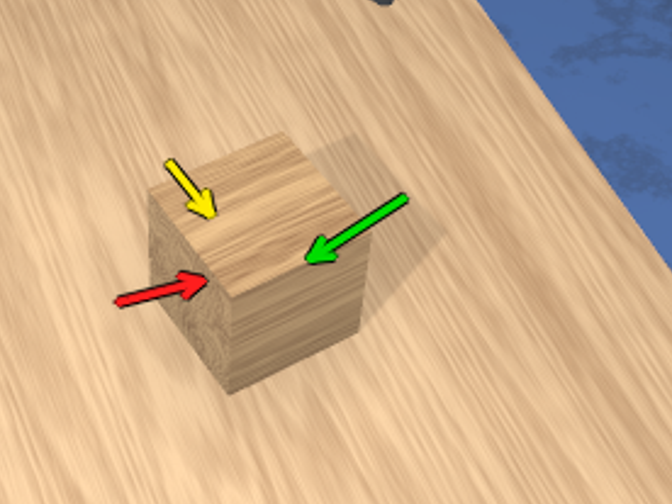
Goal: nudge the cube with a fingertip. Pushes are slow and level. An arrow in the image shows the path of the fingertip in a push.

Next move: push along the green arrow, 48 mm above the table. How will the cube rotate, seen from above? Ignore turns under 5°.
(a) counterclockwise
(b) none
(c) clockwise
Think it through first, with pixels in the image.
The push goes from (403, 198) to (311, 258).
In the image, it goes mostly left.
The center of mass is at (255, 262). Projected to the push's height, it's at (257, 234).
The push's line passes below the center of mass.
Pushing left, below the center of mass, turns it clockwise.
Answer: c
